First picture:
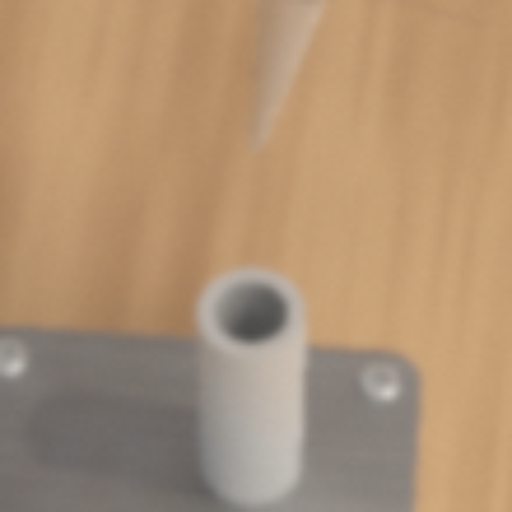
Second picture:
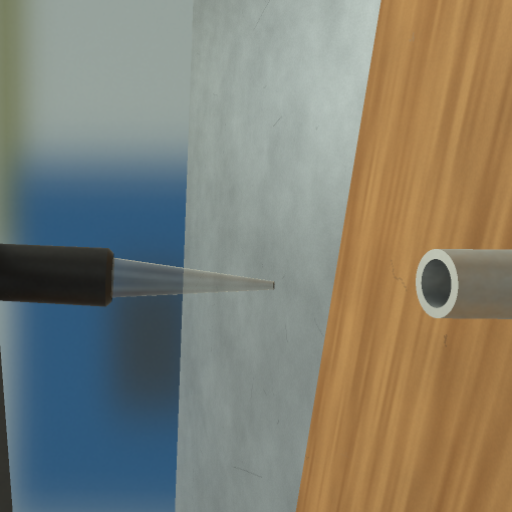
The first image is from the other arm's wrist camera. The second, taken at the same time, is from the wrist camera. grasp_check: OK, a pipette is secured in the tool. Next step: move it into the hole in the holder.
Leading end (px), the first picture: (255, 147)
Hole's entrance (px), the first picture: (251, 312)
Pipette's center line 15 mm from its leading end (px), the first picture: (277, 54)
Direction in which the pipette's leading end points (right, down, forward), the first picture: [-0.17, 0.43, 0.89]
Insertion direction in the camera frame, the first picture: [-0.03, 0.44, 0.90]
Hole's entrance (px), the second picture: (435, 283)
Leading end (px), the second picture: (273, 285)
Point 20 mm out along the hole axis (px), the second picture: (322, 282)
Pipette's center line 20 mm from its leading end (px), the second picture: (161, 279)
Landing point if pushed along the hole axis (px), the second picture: (434, 286)
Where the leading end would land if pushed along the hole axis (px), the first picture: (254, 307)

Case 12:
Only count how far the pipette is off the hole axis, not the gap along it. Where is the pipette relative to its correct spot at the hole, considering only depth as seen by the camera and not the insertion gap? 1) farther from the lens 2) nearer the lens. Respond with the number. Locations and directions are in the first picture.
1

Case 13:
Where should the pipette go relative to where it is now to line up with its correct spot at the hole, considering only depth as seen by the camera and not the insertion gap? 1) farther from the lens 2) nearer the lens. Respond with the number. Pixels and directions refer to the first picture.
2

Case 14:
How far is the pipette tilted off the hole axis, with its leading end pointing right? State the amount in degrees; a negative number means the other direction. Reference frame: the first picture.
-9

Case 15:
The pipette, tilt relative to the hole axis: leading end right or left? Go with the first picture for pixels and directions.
Left

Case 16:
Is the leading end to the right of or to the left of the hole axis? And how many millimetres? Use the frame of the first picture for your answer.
0.3 mm right
